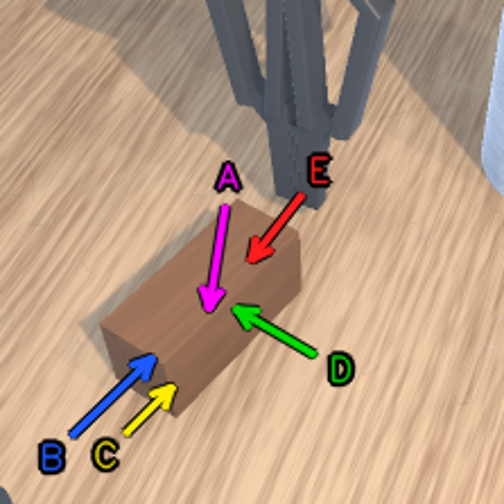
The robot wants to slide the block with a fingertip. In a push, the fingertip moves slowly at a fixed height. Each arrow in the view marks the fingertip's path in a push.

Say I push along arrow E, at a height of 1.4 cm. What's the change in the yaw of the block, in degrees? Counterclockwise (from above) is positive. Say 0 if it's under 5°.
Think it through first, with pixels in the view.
The push goes from (300, 196) to (251, 259).
In the view, it goes mostly down.
The center of mass is at (207, 305). Projected to the push's height, it's at (208, 311).
The push's line passes through the center of mass.
Pushing down, through the center of mass, slides it with almost no turn.
Answer: 0
